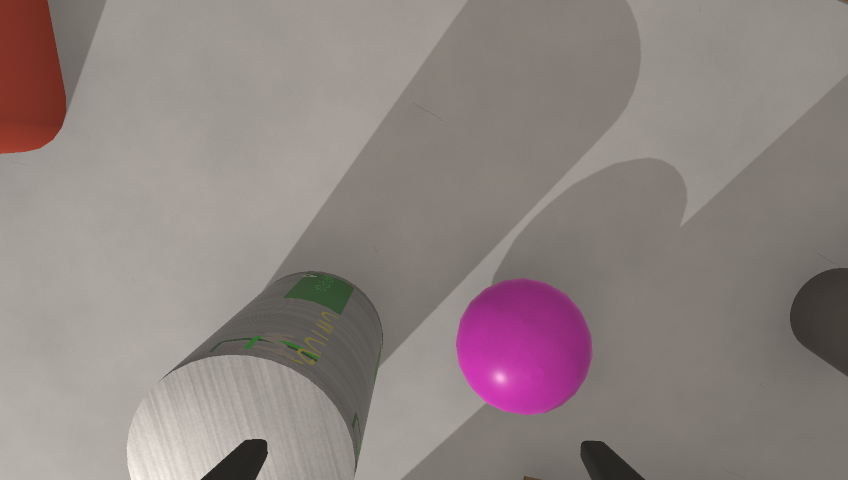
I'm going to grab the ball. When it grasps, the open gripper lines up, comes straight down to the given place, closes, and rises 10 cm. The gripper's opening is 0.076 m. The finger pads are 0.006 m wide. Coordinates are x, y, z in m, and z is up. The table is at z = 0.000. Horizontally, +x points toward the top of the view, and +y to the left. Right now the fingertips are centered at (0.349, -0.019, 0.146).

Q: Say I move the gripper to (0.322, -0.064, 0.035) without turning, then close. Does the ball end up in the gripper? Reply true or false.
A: true

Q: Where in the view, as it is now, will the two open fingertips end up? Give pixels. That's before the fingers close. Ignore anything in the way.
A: (439, 362) and (600, 363)

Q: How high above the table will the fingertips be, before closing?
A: 0.035 m

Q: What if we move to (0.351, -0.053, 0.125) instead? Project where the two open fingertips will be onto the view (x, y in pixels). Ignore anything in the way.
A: (410, 401) and (679, 402)

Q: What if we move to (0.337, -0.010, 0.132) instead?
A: (252, 460) and (528, 461)

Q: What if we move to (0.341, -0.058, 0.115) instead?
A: (429, 414) and (676, 415)
